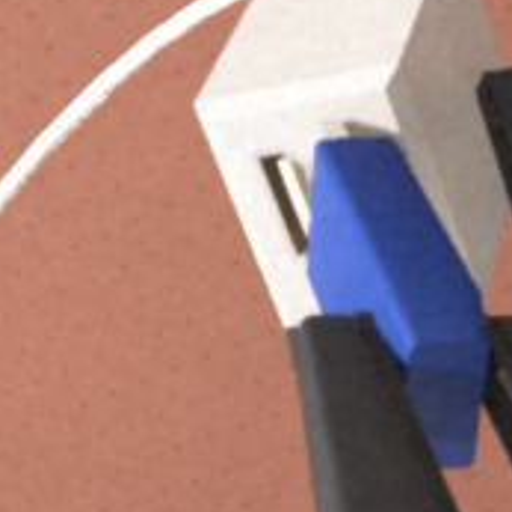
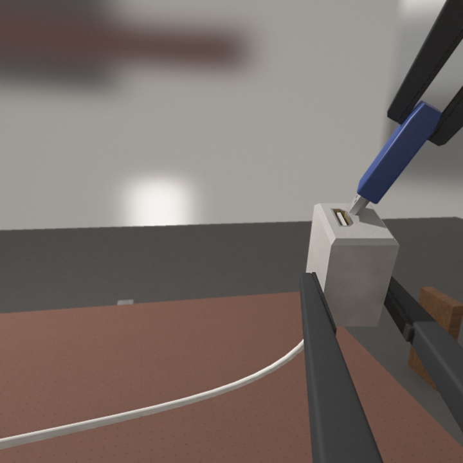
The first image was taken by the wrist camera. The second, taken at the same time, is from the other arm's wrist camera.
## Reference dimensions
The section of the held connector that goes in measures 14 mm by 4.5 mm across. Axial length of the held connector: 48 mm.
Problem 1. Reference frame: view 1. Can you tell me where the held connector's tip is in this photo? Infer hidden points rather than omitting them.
[332, 171]
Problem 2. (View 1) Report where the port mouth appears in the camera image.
[296, 203]
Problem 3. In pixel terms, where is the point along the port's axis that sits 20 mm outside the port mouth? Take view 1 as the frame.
[257, 297]
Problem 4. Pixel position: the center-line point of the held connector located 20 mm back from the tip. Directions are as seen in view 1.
[372, 256]
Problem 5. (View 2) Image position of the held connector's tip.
[354, 209]
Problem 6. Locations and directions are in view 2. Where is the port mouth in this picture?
[342, 217]
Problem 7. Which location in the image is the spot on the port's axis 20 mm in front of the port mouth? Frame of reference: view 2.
[349, 172]
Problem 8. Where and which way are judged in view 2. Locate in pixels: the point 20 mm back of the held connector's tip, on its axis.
[383, 170]
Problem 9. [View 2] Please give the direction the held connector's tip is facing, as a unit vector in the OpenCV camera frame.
[-0.41, 0.75, 0.52]
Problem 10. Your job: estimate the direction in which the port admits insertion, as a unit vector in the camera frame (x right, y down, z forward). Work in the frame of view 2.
[0.00, 0.86, 0.51]
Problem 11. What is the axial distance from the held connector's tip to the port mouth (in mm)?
1
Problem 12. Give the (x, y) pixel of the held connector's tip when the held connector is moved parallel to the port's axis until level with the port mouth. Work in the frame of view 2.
[354, 212]
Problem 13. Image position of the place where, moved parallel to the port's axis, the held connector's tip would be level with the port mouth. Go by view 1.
[334, 165]
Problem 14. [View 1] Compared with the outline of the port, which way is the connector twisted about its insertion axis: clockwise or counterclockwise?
It's twisted clockwise.
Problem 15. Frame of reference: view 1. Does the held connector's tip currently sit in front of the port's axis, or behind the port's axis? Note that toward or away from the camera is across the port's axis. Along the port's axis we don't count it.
In front
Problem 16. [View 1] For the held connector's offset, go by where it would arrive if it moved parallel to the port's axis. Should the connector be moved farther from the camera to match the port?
Yes
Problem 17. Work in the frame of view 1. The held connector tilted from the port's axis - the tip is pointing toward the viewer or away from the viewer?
Away
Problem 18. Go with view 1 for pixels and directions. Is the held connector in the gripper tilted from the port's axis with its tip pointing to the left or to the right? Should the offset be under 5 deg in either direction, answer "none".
Left
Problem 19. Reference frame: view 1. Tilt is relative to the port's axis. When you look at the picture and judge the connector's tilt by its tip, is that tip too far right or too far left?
The tip is too far left.
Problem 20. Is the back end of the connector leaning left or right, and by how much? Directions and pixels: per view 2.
Right, 23.9°
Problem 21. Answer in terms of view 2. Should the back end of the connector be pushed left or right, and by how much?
Left, 23.9°
